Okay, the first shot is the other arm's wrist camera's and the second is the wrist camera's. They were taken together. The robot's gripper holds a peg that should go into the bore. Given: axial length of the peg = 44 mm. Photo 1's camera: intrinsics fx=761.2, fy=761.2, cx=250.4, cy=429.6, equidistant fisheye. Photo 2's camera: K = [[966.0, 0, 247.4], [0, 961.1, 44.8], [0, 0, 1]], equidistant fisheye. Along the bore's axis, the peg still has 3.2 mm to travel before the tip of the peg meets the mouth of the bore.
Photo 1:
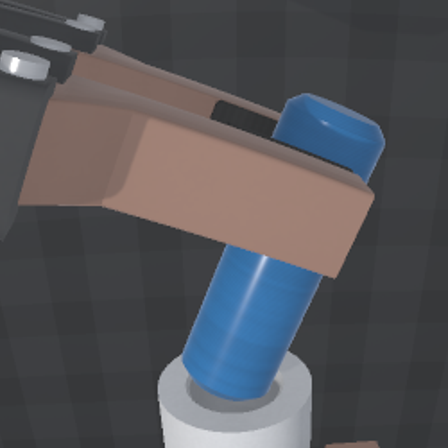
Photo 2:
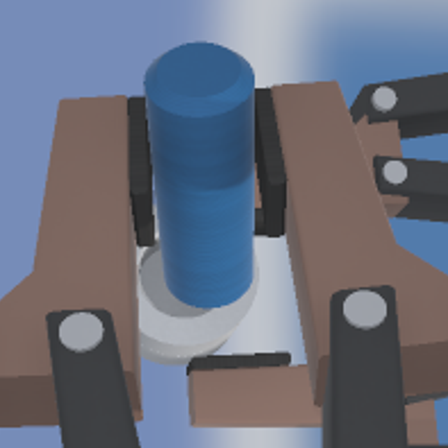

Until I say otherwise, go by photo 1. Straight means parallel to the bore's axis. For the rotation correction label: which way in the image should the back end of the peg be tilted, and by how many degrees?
Left, 23.8°
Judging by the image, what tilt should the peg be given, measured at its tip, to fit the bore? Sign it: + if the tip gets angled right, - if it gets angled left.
23.8°
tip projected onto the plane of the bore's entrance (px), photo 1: [222, 397]
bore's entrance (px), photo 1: [234, 382]
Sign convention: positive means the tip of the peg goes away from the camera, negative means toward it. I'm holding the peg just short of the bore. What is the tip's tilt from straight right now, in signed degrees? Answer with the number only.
-6.7
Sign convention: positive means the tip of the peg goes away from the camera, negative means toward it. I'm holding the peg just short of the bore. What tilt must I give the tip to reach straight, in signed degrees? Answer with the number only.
6.7
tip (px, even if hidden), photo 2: [209, 278]
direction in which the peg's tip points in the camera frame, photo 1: [-0.37, 0.79, 0.49]
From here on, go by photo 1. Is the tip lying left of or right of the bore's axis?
left
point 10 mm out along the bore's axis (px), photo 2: [189, 256]
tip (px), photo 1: [221, 380]
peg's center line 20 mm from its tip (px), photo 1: [272, 264]
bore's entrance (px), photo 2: [183, 271]
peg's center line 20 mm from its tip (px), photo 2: [204, 195]
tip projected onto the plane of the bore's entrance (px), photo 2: [207, 282]
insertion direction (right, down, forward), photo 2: [-0.14, 0.45, 0.88]
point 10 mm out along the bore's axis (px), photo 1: [232, 329]
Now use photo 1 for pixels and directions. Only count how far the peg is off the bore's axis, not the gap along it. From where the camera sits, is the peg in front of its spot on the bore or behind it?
in front
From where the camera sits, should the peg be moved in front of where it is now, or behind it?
behind
